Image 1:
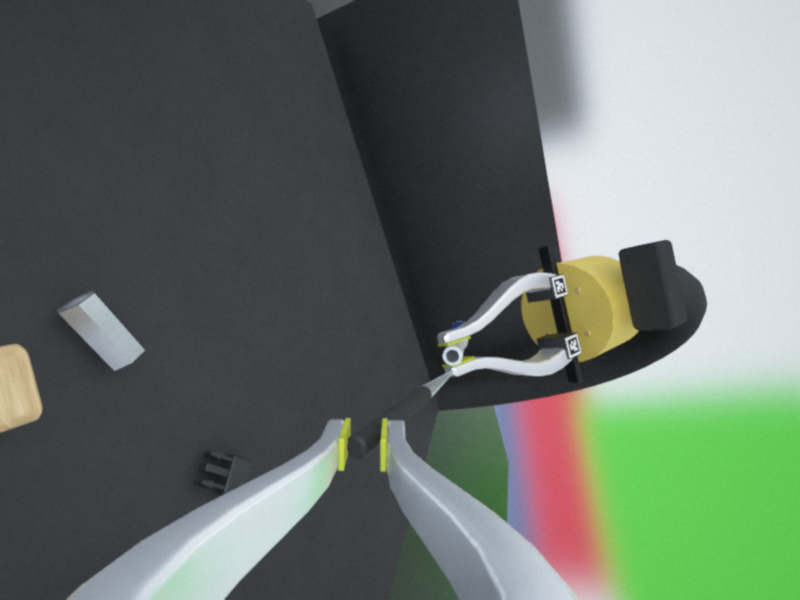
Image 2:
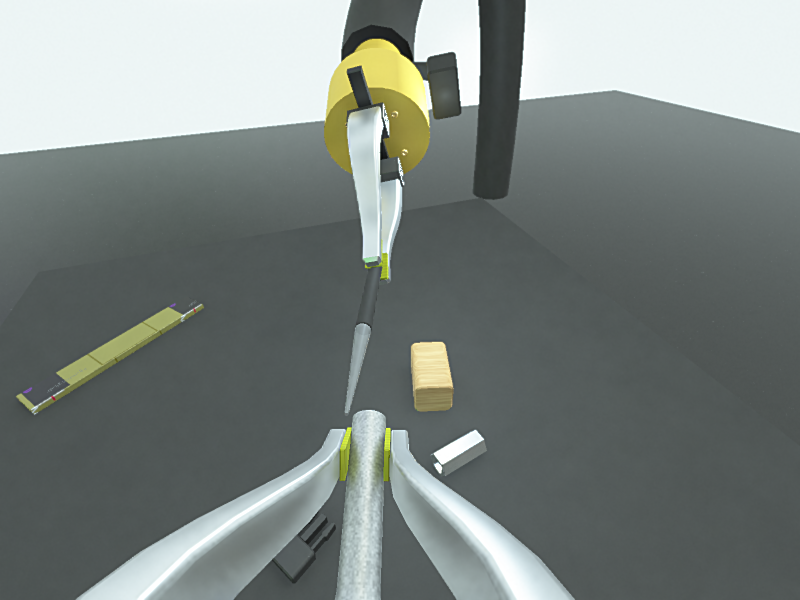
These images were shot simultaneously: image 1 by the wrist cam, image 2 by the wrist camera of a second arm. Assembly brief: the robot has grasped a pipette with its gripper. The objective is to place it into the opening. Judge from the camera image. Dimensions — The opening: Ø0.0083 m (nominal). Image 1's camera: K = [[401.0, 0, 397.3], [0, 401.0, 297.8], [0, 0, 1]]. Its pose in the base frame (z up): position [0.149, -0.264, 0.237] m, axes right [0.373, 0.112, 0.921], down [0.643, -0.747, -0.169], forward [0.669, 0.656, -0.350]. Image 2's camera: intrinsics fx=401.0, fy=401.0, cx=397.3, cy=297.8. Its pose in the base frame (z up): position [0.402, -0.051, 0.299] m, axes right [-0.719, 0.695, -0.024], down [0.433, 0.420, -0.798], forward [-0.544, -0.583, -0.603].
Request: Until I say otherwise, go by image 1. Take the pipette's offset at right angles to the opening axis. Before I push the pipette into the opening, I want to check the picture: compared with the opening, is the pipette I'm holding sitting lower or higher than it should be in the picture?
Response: lower
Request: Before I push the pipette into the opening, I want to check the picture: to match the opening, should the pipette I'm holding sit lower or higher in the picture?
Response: higher
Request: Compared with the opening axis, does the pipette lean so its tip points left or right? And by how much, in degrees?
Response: Right, 13.0 deg
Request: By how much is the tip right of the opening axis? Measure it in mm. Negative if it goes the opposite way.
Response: 0.5
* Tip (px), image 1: (453, 371)
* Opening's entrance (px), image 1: (452, 356)
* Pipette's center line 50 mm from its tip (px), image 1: (424, 393)
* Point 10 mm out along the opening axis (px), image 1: (451, 359)
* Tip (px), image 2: (346, 414)
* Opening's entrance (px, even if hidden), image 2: (369, 417)
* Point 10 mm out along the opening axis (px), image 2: (370, 393)
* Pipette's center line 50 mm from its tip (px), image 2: (362, 330)
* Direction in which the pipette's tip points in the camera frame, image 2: [-0.05, 0.55, -0.83]
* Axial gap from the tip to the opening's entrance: 1.9 mm
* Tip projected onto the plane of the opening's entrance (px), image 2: (345, 419)
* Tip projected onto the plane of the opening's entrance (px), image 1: (453, 370)
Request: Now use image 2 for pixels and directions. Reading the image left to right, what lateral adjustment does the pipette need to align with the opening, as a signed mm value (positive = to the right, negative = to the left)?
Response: +8.6 mm
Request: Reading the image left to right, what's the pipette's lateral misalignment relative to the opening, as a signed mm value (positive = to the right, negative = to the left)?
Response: -8.6 mm
